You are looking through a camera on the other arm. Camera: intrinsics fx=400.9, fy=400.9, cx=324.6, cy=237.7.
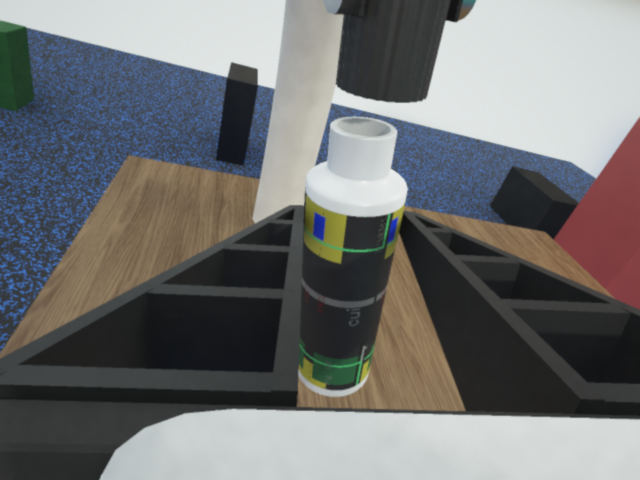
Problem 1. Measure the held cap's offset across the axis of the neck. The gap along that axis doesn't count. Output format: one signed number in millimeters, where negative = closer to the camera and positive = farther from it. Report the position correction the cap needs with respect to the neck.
5.7

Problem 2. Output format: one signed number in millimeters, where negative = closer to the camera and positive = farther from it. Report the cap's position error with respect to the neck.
-5.7

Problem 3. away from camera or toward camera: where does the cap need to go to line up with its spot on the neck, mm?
away from camera, 5.7 mm

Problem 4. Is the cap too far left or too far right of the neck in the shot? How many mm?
Right, 3.2 mm

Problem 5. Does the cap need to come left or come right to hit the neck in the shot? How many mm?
Left, 3.2 mm

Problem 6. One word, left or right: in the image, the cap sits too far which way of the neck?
right

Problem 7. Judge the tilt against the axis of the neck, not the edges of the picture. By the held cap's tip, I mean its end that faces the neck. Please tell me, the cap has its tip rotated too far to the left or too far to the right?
Too far to the left.

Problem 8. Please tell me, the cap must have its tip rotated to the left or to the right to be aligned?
To the right.

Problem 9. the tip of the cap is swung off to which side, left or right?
left
